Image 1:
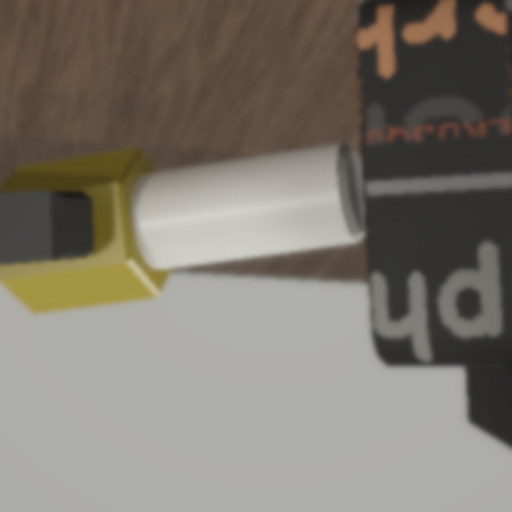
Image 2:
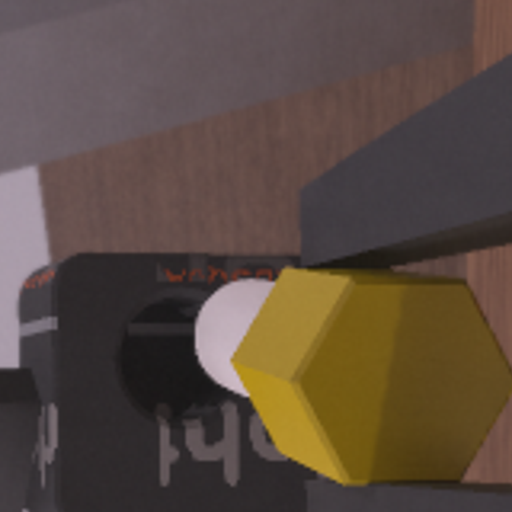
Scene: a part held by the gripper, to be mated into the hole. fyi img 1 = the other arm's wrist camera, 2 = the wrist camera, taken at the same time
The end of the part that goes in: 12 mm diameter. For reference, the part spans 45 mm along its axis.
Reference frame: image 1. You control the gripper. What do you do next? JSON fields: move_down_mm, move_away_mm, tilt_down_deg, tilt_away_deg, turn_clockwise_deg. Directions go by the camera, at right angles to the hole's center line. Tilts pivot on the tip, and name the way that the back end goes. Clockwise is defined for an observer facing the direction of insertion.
{"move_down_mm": 4.3, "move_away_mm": -2.1, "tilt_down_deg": -5, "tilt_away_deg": 8, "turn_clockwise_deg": 0}
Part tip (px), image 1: (358, 190)
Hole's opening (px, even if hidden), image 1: (423, 224)
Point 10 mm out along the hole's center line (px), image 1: (342, 228)
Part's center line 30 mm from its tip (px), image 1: (126, 225)
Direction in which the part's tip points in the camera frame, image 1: [0.95, -0.15, -0.28]
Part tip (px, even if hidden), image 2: (247, 335)
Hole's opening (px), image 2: (182, 358)
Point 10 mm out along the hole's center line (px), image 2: (214, 354)
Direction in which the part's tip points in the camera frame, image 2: [-0.14, -0.06, 0.99]
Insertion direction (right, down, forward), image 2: [-0.22, 0.08, 0.97]
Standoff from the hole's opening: 8 mm
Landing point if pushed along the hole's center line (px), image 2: (219, 339)
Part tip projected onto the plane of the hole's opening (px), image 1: (426, 186)

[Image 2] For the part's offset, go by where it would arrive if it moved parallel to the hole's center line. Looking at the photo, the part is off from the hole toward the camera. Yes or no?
No
